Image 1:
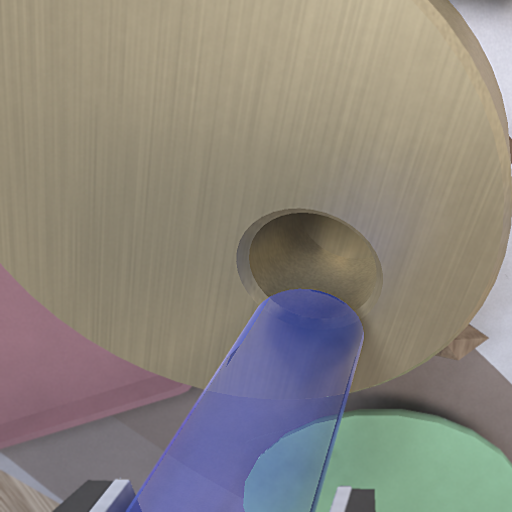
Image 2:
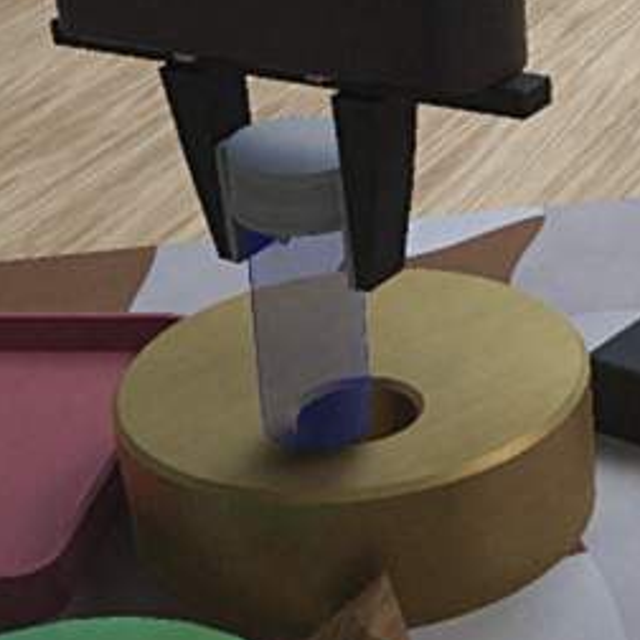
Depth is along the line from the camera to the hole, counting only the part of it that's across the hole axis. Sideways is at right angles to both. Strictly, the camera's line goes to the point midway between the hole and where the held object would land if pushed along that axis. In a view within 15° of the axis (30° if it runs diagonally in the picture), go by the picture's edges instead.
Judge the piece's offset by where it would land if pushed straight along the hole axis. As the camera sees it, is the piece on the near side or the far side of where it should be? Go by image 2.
the near side
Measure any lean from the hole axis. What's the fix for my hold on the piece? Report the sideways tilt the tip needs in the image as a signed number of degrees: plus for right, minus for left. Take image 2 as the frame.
3°
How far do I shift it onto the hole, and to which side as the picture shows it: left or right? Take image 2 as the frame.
9.2 mm to the right
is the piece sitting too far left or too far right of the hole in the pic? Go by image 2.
too far left
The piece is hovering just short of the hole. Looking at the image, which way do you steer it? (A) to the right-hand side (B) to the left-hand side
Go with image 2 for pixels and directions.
A
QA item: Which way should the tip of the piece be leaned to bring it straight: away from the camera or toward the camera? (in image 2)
The tip should be leaned 3° toward the camera.
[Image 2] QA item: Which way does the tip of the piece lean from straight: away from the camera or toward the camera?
The tip leans 3° away from the camera.
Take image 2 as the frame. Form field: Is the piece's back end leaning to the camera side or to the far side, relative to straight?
The back end leans 3° to the camera side.
